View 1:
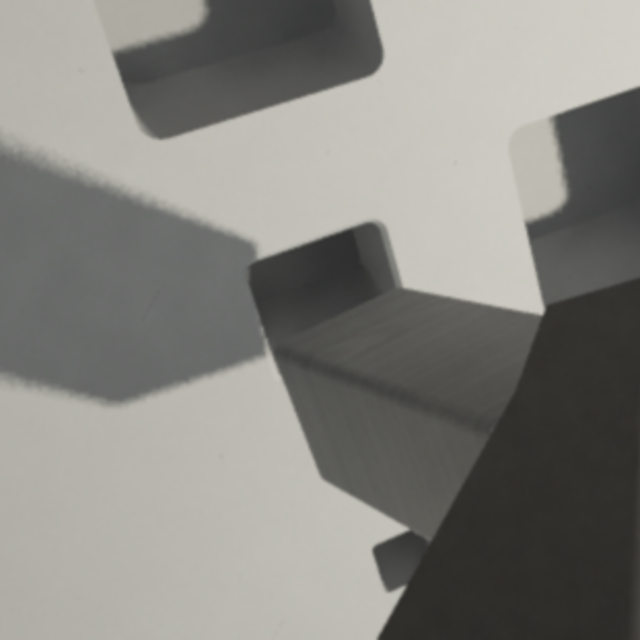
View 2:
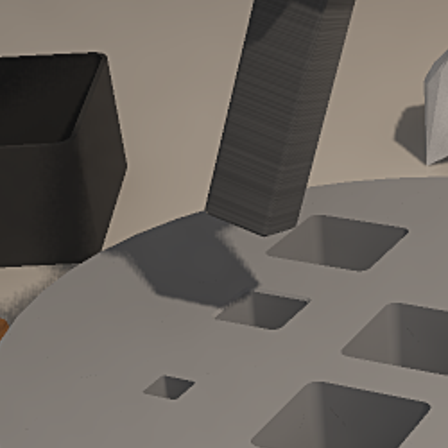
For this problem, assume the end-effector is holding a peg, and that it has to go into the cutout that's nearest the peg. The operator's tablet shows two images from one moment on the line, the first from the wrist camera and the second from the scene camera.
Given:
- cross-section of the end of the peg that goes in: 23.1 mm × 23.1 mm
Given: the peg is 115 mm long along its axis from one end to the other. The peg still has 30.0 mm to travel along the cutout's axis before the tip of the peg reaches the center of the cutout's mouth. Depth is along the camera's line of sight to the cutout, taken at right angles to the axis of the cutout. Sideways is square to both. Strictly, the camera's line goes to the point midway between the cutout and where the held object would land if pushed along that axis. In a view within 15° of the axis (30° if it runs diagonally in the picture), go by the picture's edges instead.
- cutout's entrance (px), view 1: (330, 302)
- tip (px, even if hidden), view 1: (363, 382)
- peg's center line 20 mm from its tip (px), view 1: (418, 402)
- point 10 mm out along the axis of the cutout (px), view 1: (344, 327)
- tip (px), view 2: (250, 221)
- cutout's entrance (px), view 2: (261, 307)
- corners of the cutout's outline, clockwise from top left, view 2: (211, 317), (247, 287), (310, 298), (276, 329)
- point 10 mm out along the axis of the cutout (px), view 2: (259, 280)
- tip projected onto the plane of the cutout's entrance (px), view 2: (257, 306)
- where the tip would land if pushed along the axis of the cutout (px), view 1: (319, 303)
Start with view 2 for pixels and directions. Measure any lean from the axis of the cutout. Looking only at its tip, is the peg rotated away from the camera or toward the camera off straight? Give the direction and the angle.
Toward the camera, 6°
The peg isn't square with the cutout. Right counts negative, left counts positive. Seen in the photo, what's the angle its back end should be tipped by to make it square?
18°
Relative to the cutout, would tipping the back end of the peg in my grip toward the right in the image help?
No
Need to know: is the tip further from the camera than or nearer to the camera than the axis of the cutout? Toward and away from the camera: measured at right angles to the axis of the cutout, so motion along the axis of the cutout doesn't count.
further
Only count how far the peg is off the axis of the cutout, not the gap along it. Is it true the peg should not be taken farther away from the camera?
Yes
